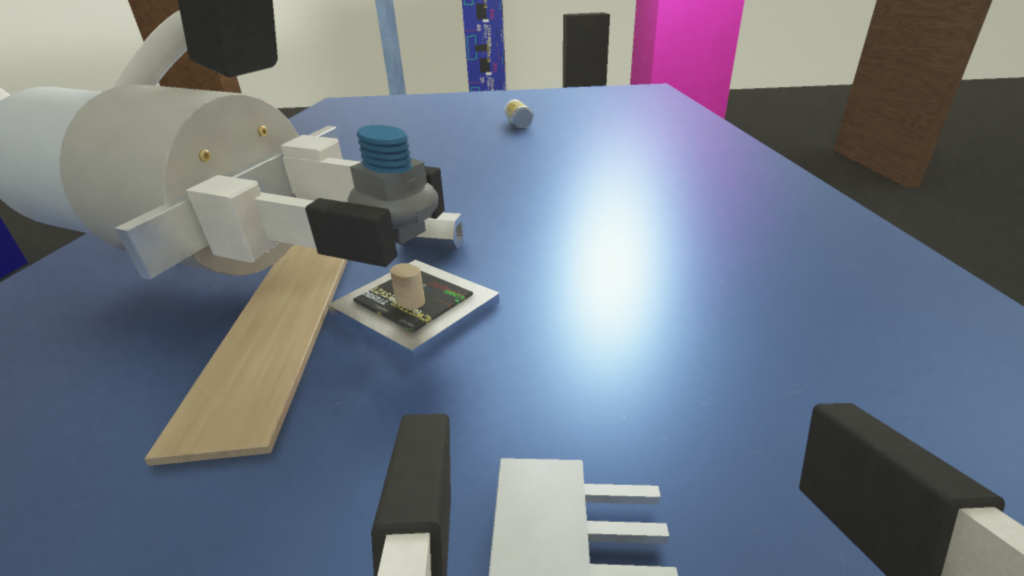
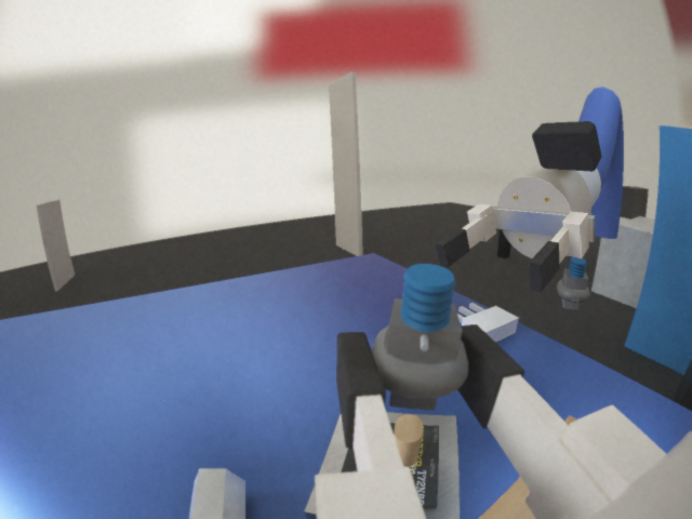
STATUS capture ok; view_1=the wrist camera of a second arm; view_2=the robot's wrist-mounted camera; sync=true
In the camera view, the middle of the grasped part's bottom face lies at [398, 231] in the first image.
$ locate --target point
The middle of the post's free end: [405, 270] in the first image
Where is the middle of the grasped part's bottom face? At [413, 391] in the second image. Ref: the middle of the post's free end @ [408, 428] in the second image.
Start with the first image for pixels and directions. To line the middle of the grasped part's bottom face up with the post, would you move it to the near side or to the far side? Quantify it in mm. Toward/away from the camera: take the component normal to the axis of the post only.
far side, 0.1 mm

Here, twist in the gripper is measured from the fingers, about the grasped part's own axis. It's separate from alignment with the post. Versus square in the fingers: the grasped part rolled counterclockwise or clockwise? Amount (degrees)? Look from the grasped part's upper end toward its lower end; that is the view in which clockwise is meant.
clockwise, 19°

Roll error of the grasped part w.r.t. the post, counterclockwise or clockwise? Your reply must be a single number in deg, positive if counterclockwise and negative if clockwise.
0

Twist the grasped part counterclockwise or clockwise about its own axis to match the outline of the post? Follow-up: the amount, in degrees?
0°

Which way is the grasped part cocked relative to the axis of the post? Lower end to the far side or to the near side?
far side

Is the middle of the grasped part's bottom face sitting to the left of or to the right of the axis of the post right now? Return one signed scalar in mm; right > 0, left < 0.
0.2
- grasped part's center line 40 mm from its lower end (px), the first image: [383, 142]
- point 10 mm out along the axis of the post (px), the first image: [401, 250]
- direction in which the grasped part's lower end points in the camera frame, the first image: [0.02, 0.81, 0.58]
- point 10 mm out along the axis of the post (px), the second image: [411, 410]
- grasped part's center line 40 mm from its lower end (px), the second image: [428, 286]
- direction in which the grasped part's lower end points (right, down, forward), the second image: [-0.02, 0.97, 0.24]
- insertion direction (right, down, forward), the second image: [0.05, 0.96, 0.29]
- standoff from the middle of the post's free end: 19.7 mm
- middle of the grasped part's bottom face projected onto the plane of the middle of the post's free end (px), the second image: [408, 427]
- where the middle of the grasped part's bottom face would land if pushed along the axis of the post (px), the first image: [405, 270]
